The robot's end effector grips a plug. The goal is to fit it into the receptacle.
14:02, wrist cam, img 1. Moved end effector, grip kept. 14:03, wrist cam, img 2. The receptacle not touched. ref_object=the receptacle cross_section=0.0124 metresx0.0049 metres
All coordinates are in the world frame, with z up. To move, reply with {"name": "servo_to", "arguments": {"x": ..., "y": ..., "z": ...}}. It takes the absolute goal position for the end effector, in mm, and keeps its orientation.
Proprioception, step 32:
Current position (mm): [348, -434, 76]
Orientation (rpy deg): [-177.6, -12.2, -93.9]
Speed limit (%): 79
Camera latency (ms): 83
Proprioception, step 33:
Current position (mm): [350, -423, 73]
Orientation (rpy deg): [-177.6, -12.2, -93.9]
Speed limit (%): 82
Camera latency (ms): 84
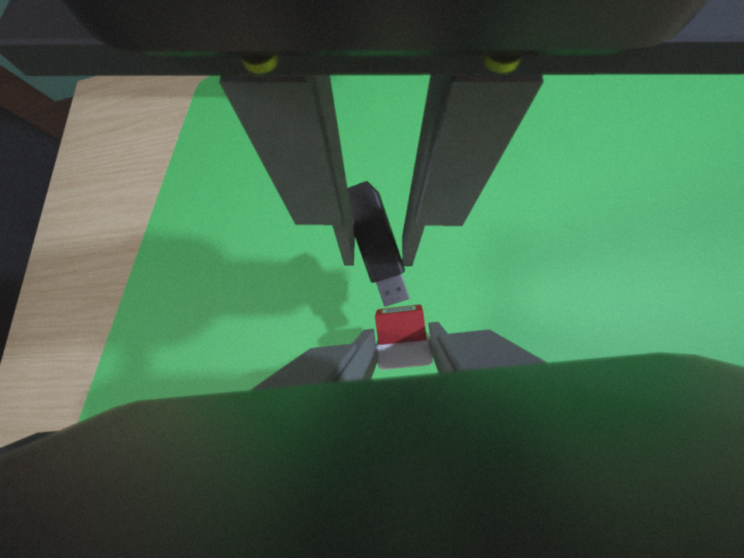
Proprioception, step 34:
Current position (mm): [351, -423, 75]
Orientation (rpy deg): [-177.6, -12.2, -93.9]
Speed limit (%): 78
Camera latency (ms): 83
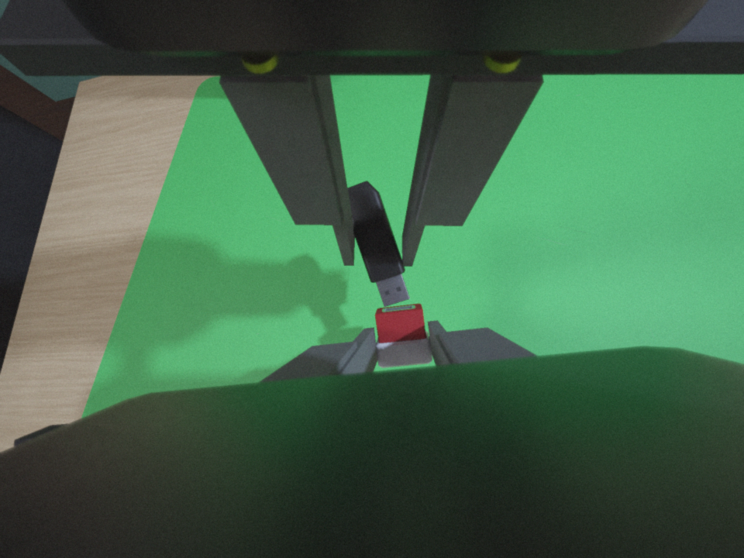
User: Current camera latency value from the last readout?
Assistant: 83 ms

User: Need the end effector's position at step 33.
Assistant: [350, -423, 73]
